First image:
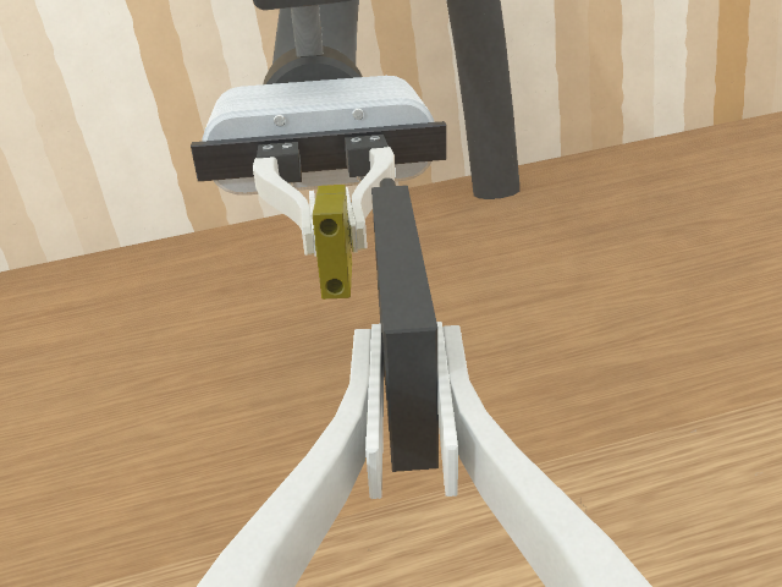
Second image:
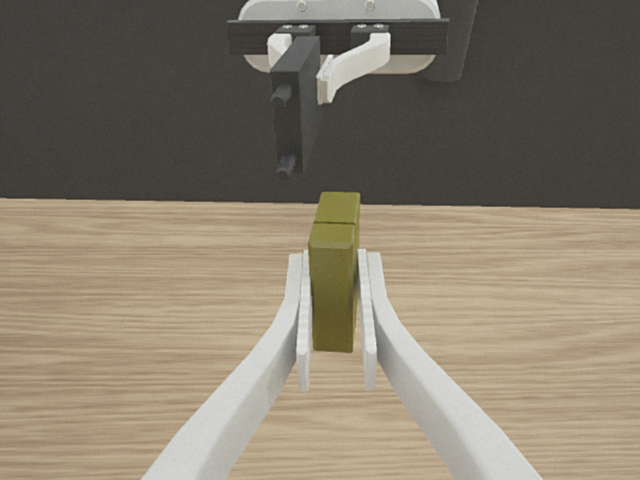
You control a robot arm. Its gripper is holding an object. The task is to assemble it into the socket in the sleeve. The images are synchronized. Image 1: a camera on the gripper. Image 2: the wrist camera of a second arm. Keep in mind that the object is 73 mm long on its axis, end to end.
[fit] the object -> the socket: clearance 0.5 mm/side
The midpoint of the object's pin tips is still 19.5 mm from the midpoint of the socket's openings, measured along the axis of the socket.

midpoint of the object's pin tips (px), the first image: [389, 220]
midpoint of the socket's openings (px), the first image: [331, 257]
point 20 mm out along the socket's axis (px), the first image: [328, 290]
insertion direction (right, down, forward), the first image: [-0.03, -0.50, 0.86]
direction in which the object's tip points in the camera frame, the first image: [-0.06, -0.52, 0.85]
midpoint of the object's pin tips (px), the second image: [280, 140]
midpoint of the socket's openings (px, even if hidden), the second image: [341, 244]
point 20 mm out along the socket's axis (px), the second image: [347, 207]
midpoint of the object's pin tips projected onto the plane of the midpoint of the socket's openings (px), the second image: [264, 169]
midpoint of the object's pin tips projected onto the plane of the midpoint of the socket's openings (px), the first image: [387, 193]
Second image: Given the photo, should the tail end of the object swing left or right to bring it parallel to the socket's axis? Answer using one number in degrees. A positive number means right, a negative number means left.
+1
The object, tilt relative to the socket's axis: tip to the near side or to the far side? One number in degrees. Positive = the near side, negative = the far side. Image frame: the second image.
+2
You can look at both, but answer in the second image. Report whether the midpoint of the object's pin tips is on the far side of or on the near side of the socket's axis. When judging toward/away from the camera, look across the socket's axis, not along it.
near side
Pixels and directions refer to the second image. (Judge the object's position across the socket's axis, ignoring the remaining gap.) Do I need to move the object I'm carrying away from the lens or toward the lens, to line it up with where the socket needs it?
I need to move it away from the lens.
